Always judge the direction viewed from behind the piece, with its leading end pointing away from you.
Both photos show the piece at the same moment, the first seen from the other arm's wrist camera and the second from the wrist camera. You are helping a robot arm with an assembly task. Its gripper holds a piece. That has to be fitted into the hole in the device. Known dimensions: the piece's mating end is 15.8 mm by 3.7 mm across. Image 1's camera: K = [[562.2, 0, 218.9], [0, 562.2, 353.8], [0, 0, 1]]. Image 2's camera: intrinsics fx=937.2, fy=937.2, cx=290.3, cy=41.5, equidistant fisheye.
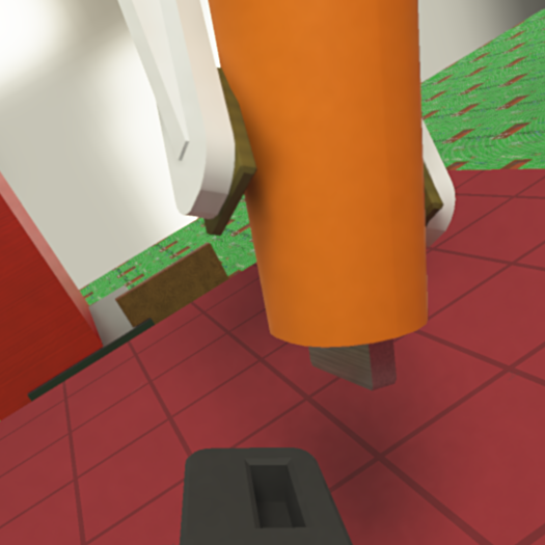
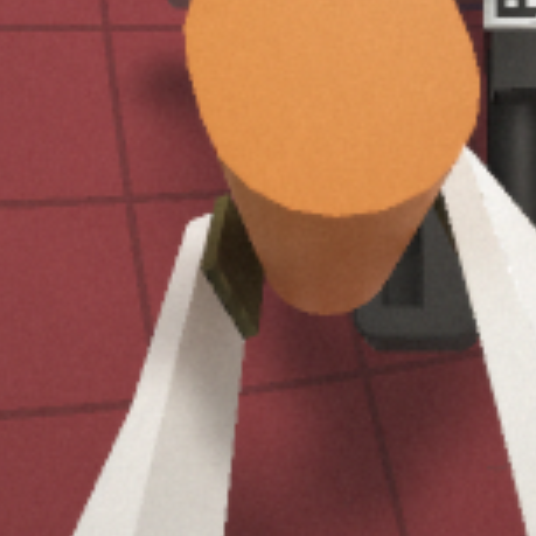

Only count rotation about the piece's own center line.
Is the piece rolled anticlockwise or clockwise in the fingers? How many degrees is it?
2° clockwise
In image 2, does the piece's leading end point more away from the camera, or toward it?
away
